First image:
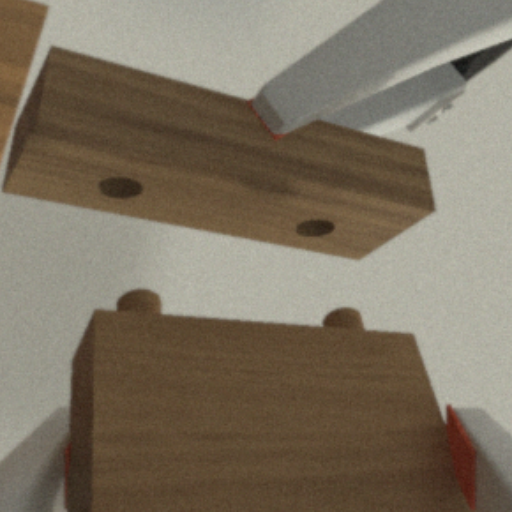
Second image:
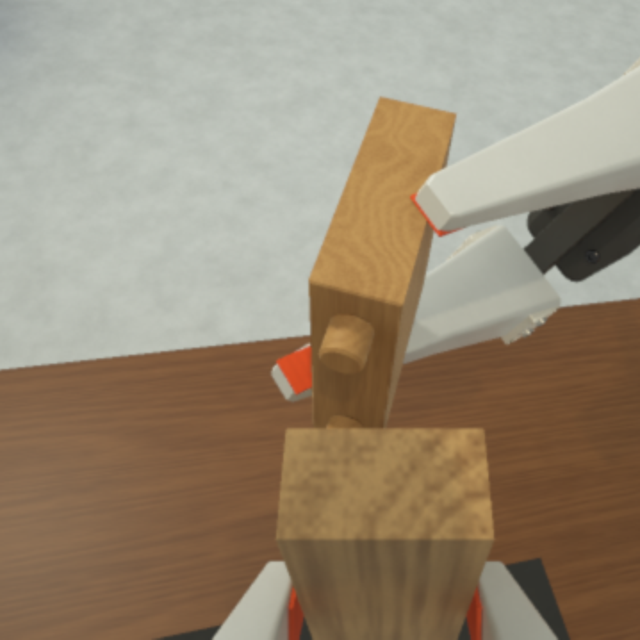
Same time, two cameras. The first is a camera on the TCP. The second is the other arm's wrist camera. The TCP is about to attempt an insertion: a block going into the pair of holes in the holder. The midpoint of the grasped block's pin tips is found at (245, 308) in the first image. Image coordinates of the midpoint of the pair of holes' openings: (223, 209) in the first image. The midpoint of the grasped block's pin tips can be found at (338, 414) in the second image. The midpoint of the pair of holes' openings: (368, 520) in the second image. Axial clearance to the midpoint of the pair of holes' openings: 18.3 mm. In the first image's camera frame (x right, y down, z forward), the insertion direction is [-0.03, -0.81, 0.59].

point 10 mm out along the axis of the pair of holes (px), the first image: (223, 253)
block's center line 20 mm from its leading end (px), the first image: (261, 402)
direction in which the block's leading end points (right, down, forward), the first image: [-0.16, -0.65, 0.74]
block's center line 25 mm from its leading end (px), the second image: (370, 312)
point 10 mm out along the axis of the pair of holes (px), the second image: (369, 470)
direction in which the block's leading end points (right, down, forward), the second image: [-0.25, 0.75, -0.62]
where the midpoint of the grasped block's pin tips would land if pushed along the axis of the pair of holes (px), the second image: (334, 506)
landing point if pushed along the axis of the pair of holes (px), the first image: (244, 227)

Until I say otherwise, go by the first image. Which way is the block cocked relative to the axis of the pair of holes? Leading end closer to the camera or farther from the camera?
farther

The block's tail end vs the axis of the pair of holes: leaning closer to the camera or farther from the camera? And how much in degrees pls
12.5 degrees closer

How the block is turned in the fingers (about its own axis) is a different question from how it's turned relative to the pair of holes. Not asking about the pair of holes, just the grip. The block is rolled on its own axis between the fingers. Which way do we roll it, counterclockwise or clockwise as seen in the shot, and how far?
Counterclockwise, 23.3°

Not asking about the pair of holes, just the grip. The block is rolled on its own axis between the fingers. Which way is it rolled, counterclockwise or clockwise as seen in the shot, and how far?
Clockwise, 23.3°

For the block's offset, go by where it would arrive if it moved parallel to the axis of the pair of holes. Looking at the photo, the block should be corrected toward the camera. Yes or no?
Yes

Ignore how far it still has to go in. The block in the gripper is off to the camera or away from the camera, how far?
Away from the camera, 9.1 mm.

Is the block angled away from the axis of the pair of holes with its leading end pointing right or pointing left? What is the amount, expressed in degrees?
7.2 degrees left

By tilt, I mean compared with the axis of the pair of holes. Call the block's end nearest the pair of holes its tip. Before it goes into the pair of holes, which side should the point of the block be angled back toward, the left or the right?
It should be angled back toward the right.

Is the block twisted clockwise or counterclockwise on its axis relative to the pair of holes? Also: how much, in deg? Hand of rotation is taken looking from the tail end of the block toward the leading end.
3.9 degrees counterclockwise

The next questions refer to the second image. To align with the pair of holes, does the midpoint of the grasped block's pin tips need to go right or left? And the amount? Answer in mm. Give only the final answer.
6.5 mm right
